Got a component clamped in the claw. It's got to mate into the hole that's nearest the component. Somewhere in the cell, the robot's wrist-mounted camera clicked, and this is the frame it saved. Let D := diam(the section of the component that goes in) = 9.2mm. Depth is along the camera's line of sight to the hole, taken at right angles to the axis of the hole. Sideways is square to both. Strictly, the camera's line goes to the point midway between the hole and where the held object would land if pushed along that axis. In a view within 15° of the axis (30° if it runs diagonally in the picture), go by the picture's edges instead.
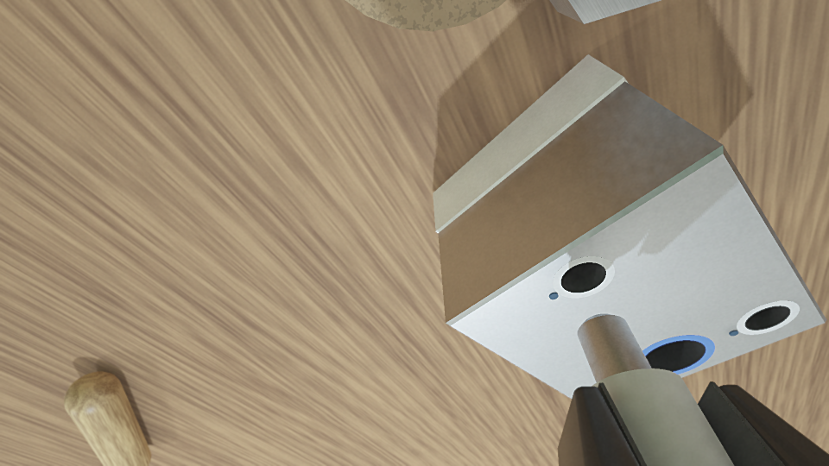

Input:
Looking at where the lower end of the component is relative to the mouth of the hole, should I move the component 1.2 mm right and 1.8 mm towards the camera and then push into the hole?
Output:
Yes. It's already straight, so go ahead.
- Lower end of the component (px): (599, 323)
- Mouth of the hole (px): (583, 278)
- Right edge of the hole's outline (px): (605, 269)
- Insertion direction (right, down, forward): [0.00, -0.63, 0.78]
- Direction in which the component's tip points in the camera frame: [0.00, -0.64, 0.77]
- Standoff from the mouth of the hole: 10.4 mm
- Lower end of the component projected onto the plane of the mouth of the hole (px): (580, 284)
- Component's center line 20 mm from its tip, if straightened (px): (651, 430)
